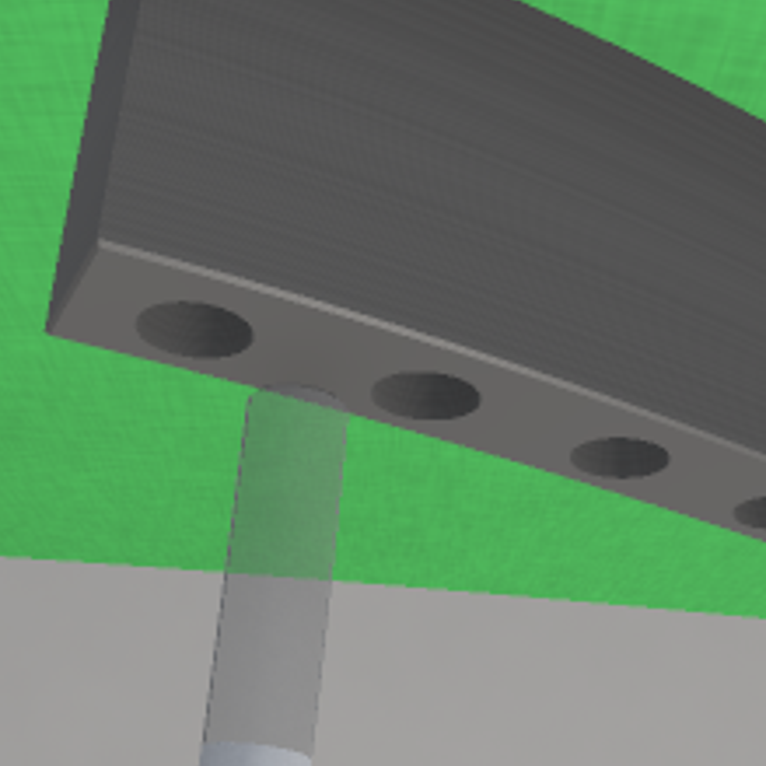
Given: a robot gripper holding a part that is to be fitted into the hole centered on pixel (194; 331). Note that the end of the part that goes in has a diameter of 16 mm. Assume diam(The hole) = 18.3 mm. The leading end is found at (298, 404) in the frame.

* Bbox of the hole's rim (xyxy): [135, 301, 254, 358]
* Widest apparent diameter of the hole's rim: 119 px
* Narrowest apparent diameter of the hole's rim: 55 px
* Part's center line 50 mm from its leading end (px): (261, 715)
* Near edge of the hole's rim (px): (194, 302)
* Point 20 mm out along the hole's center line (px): (178, 450)
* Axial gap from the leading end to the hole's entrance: 0.0063 m
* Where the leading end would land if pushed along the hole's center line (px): (301, 368)
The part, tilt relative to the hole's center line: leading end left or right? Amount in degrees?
Right, 1°
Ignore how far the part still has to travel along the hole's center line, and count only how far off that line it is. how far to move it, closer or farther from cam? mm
closer, 8.8 mm
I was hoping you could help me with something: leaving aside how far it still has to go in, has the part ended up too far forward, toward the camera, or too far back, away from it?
back
